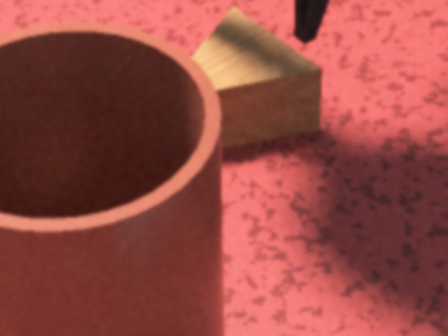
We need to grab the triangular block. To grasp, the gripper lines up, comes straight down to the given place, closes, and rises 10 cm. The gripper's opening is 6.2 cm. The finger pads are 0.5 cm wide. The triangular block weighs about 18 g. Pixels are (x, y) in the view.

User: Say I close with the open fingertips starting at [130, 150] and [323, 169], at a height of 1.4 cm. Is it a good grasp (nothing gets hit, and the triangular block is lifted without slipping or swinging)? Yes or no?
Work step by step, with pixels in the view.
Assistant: Way in: clear.
Between the pads: nothing. They close 0.9 cm to the side of it.
Answer: No
